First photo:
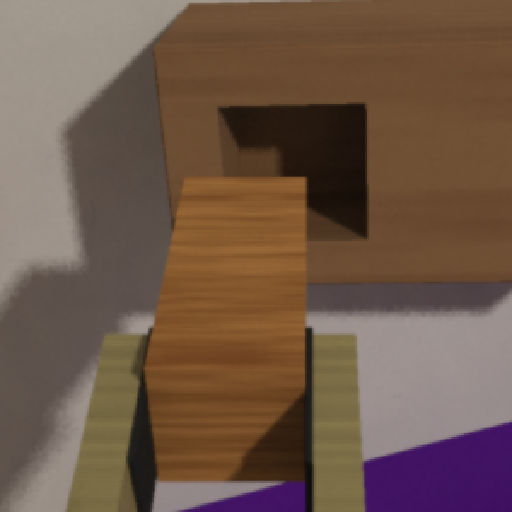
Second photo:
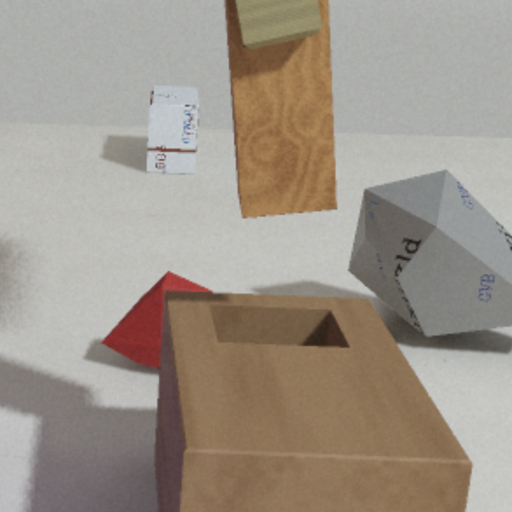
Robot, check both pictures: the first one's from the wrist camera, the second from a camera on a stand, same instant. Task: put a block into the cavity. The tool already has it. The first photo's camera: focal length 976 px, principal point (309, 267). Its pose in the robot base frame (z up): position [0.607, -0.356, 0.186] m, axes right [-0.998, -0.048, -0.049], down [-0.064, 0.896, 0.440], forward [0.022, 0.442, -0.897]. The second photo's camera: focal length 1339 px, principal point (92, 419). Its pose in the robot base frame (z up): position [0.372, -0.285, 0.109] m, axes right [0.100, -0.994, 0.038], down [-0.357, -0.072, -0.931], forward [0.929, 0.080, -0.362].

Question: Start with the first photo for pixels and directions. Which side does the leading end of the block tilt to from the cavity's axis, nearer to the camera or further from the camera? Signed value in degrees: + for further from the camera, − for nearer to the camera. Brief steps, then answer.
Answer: If it were straight, the block would be seen about 25° from end-on
It's seen about 32° from end-on
Its back end leans 32 - 25 = 7° further from the camera, so its leading end points nearer to the camera
So: -7
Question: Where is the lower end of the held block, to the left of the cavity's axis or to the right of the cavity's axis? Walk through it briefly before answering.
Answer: Leading end at (247, 228), cavity at (294, 175)
Gap along the axis ≈ 22.1 mm
Pushed straight in, it lands at (262, 173)
Its miss has a component of 32.3 px to the left
Scale that way ≈ 6.11 px/mm
Offset = 32.3 / 6.11 = 5.3 mm
So: Left
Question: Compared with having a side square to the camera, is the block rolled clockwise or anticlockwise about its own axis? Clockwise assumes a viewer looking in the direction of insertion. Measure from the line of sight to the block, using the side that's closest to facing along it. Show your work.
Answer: Across its leading end, its midline runs from (189, 228) to (306, 228)
Square to the camera, that would run from (189, 222) to (306, 234)
So it's rolled about 7° anticlockwise
So: Anticlockwise
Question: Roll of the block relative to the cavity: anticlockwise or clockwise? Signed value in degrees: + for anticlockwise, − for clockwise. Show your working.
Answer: Across its leading end, its midline runs from (189, 228) to (306, 228)
Matched to the cavity, that would run from (189, 230) to (306, 226)
So it's rolled about 2° clockwise
So: -2
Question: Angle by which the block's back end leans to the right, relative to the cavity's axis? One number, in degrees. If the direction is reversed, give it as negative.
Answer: 4
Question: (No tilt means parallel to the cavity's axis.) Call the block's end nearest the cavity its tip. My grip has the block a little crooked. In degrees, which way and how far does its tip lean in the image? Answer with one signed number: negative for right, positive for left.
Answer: 4°
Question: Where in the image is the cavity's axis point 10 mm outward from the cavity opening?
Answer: (290, 198)
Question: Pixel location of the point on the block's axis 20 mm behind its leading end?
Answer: (239, 312)
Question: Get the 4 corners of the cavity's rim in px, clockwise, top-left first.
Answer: (217, 106), (366, 103), (368, 240), (228, 241)
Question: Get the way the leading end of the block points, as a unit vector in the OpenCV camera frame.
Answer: [0.00, -0.57, 0.82]
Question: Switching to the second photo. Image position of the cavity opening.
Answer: (276, 325)
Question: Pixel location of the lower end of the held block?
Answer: (285, 202)
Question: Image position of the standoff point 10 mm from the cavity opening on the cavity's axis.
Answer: (281, 273)
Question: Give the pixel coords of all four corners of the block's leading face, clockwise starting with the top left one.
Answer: (238, 194), (327, 186), (337, 209), (242, 218)
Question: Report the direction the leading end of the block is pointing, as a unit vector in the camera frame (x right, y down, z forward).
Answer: [0.11, 0.91, 0.40]
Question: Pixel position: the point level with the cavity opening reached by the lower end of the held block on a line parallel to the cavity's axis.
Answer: (275, 317)
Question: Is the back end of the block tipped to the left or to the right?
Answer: left
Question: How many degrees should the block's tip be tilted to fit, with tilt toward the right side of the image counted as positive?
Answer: -8°
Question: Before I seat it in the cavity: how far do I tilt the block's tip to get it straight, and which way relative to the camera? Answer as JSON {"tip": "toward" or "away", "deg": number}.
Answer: {"tip": "toward", "deg": 4}
